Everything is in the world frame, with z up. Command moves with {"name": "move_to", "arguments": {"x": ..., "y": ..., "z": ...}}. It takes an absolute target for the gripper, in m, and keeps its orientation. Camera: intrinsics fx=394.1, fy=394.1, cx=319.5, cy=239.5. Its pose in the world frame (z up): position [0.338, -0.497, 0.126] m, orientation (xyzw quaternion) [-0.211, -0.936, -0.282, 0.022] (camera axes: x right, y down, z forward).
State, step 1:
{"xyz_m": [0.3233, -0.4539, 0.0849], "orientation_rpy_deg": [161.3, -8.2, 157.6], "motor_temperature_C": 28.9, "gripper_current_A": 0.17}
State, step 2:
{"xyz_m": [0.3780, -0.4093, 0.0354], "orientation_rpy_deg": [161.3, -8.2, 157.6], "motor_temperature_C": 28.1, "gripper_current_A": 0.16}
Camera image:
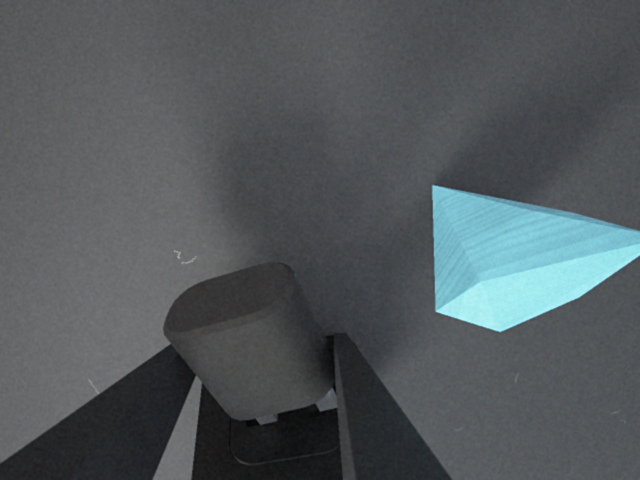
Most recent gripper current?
0.16 A
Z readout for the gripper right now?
0.0354 m
